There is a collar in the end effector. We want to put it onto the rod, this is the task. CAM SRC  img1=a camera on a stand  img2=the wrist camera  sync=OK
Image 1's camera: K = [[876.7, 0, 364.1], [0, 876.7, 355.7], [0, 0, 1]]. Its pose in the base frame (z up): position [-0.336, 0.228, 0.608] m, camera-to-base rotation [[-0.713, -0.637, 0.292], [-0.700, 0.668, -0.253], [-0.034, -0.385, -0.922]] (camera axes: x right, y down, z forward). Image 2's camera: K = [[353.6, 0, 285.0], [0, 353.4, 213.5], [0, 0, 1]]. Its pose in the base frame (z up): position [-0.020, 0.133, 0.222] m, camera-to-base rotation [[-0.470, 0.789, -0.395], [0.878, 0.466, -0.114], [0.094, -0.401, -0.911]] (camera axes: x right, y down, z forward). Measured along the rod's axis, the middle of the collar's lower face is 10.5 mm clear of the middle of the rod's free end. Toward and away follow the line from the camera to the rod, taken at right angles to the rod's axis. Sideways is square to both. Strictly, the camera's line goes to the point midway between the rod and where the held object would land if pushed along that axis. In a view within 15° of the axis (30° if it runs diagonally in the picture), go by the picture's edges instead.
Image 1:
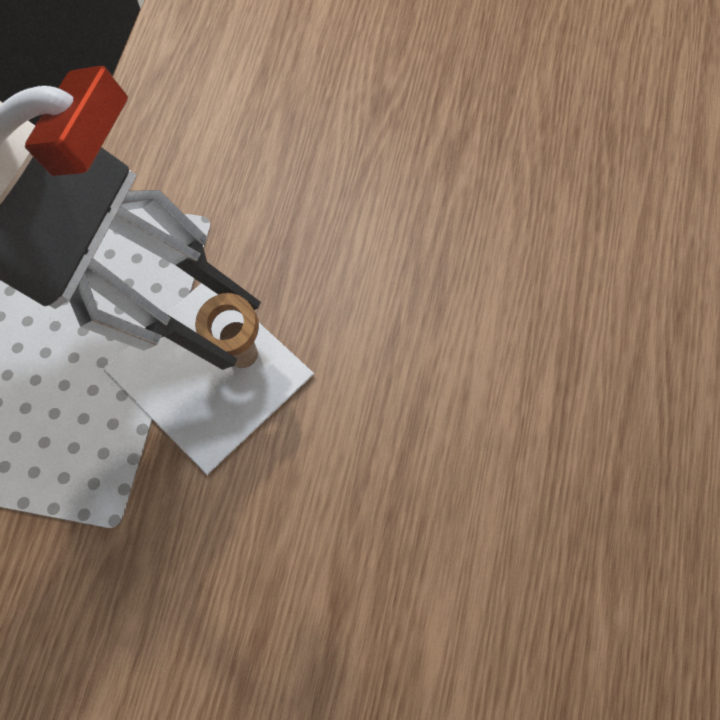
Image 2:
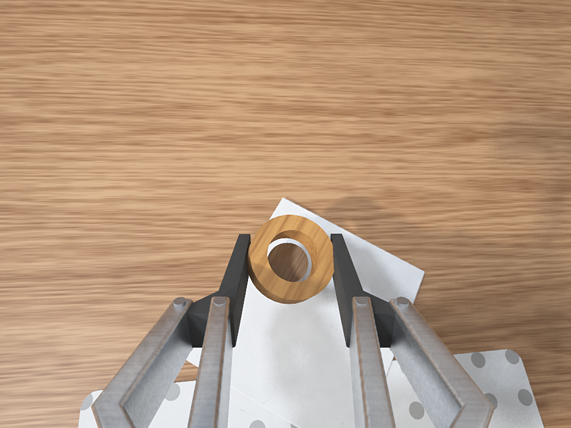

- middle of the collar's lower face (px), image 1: [229, 327]
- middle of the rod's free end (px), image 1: [235, 336]
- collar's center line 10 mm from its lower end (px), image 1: [226, 323]
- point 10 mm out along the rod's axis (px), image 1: [233, 330]
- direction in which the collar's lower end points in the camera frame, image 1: [0.09, 0.27, 0.96]
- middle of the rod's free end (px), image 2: [287, 262]
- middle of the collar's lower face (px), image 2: [287, 262]
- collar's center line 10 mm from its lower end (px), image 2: [292, 257]
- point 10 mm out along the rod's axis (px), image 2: [289, 257]
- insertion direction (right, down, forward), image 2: [-0.09, 0.40, 0.91]
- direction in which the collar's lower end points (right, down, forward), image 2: [-0.23, 0.37, 0.90]
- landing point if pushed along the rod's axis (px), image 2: [285, 267]
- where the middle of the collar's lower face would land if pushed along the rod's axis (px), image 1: [232, 333]
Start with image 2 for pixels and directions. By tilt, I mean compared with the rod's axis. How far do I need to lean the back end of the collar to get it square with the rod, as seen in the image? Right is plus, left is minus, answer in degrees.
-7.8°
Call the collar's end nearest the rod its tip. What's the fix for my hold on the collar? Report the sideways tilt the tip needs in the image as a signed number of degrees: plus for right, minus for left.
7.8°
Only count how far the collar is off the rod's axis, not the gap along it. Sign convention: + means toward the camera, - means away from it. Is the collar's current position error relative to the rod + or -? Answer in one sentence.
The error is +.
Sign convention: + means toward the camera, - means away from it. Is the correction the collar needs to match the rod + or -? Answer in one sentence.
The correction is -.
